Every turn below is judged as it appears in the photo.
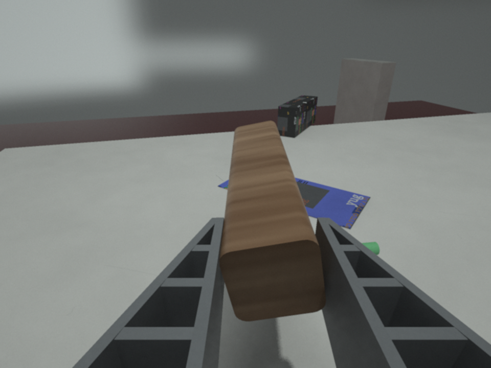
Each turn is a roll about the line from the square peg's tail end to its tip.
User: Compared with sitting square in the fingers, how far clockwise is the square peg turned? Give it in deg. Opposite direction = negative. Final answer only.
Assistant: -11
